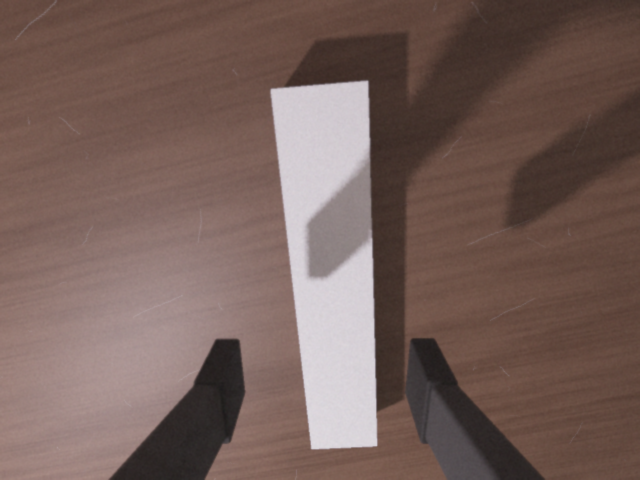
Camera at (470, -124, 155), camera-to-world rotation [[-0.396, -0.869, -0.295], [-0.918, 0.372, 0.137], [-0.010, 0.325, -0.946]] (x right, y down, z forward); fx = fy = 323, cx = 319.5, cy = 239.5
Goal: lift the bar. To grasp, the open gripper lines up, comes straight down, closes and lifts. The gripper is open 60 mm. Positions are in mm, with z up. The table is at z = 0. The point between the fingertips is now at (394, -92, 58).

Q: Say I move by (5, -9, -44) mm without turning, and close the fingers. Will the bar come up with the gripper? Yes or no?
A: Yes

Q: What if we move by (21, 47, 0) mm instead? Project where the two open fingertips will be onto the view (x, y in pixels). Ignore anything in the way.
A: (102, 364) and (265, 364)

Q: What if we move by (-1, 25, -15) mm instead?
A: (198, 362) and (341, 361)

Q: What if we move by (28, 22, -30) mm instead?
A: (185, 287) and (322, 286)

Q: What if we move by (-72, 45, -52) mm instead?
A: (252, 420) and (351, 420)

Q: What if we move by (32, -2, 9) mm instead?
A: (192, 307) and (386, 306)

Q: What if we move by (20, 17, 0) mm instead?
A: (174, 339) and (343, 338)

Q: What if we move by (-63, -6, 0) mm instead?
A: (326, 475) and (469, 475)
